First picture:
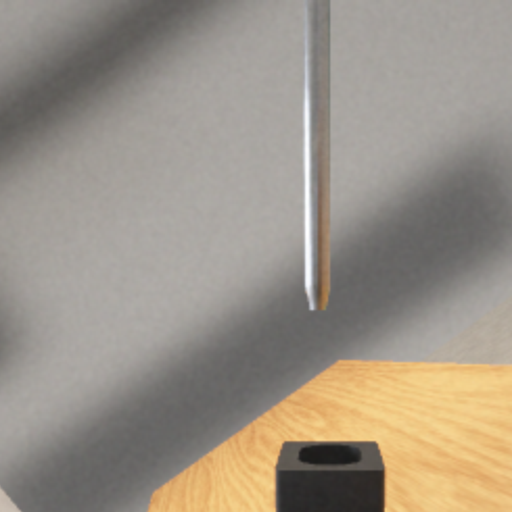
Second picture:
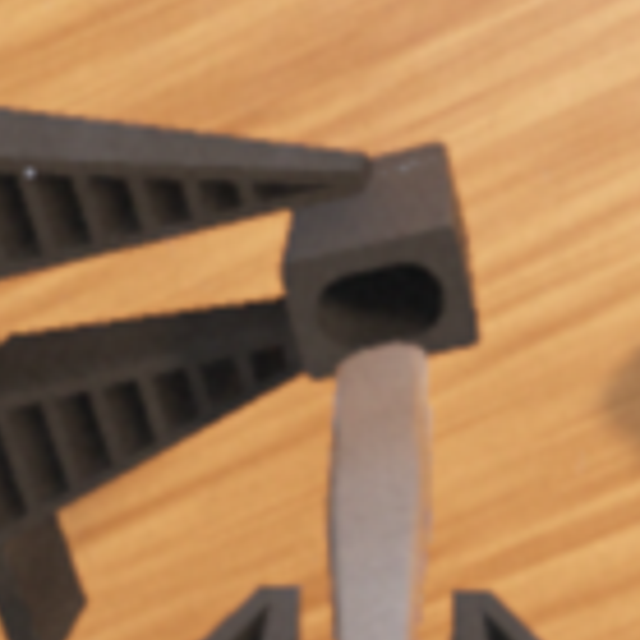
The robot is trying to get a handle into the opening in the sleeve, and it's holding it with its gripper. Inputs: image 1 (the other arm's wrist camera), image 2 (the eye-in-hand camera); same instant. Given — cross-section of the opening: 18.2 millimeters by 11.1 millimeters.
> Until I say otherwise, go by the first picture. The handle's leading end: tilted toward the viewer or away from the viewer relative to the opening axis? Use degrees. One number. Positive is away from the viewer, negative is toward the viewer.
0
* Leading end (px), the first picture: (318, 309)
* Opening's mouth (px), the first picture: (330, 454)
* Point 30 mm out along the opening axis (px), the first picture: (330, 278)
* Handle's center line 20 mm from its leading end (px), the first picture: (317, 184)
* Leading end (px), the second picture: (382, 356)
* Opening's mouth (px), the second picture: (380, 305)
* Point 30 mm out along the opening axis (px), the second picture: (377, 388)
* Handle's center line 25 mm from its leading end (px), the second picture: (380, 439)
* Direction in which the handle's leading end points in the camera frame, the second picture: [0.01, -0.35, 0.94]
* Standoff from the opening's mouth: 25 mm
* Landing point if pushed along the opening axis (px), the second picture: (384, 290)
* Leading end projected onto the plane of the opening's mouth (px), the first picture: (318, 453)
